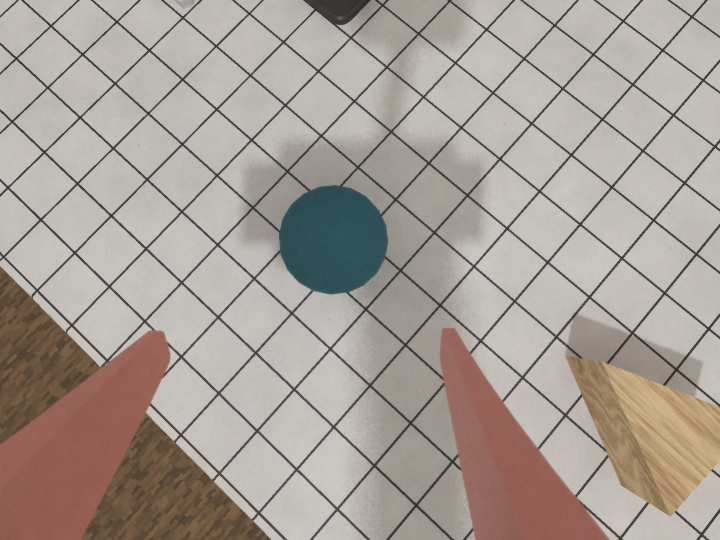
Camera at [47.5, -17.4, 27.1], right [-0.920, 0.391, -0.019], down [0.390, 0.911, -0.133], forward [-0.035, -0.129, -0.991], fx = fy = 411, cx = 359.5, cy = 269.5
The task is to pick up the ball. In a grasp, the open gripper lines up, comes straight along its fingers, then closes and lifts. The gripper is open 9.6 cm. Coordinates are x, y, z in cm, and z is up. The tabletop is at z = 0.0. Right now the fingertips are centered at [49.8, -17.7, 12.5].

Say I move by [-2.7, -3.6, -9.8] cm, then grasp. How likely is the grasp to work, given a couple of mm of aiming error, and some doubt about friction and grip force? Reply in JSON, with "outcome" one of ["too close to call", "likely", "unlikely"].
{"outcome": "too close to call"}

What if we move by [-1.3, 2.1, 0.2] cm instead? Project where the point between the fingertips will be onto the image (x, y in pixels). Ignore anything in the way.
[360, 384]

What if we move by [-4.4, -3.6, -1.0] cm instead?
[377, 209]
